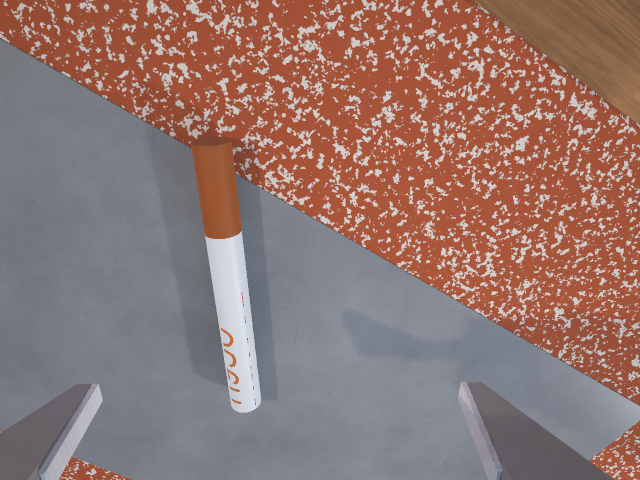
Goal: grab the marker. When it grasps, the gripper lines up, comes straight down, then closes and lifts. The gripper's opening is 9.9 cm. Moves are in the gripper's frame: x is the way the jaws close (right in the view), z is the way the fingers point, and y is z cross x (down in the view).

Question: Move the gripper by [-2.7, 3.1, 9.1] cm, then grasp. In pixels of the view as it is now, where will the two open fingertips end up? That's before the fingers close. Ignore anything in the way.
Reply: [136, 303] and [341, 302]

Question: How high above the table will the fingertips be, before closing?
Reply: 0.6 cm

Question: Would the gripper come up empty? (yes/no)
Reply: no

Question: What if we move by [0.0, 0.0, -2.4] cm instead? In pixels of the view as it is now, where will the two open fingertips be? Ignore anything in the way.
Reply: [56, 468] and [488, 466]
